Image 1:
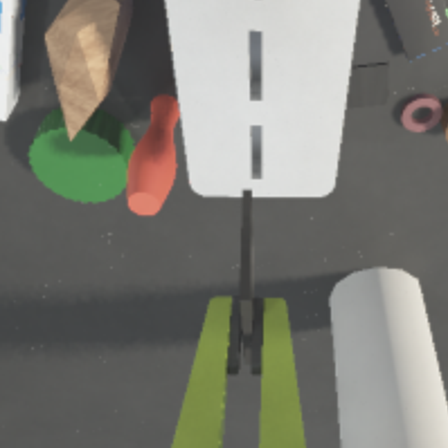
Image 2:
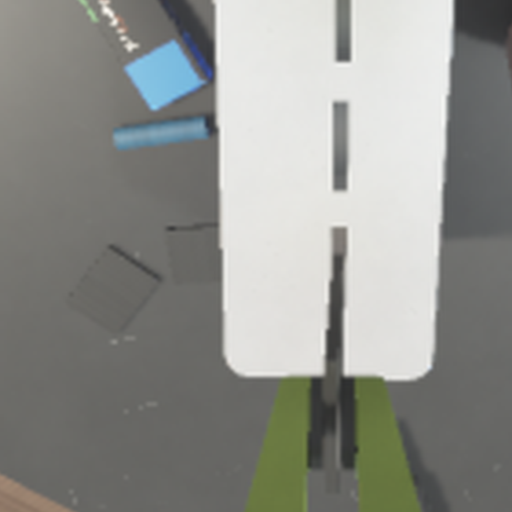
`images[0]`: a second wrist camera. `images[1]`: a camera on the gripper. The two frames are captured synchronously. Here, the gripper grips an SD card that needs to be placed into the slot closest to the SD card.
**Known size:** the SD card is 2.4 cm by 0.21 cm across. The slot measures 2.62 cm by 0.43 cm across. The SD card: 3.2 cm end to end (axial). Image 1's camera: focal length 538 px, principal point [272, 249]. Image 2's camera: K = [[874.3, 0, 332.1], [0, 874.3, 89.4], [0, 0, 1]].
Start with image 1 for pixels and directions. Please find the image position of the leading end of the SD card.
[248, 224]

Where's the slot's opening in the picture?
[255, 67]

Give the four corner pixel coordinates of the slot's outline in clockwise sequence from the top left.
[248, 30], [261, 30], [261, 101], [249, 101]

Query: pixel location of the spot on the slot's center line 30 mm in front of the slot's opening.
[253, 118]

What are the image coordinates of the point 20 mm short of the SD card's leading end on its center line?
[247, 289]

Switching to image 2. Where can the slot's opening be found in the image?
[340, 147]

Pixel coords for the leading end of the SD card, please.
[337, 311]

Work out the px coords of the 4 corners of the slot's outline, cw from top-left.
[333, 100], [349, 100], [347, 192], [332, 192]

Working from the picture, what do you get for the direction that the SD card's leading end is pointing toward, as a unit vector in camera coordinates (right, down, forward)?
[0.03, -0.31, 0.95]

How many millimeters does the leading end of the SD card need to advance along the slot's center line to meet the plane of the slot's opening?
76.8 mm

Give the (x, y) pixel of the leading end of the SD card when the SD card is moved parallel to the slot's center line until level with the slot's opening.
[340, 152]

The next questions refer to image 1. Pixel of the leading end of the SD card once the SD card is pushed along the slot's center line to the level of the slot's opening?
[255, 63]

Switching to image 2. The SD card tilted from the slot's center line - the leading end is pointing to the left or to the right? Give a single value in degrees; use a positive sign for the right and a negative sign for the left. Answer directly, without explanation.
+1

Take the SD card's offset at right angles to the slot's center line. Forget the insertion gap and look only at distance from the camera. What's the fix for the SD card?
Move it toward the camera.

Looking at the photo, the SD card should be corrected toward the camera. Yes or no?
Yes

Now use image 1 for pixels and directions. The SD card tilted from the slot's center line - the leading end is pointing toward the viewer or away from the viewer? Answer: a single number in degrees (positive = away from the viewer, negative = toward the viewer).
0

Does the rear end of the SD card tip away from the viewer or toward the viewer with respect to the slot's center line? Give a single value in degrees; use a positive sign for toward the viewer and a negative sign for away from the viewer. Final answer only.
0
